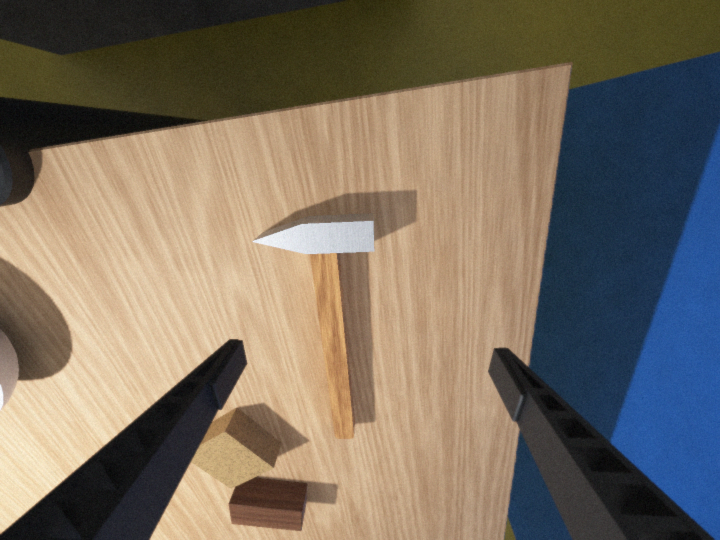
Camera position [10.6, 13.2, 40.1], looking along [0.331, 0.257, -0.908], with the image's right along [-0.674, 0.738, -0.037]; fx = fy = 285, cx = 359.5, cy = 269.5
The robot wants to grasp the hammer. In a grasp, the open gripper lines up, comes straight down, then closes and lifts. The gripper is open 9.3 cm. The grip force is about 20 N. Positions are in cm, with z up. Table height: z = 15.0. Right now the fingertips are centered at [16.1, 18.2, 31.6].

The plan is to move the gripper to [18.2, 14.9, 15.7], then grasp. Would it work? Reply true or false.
false
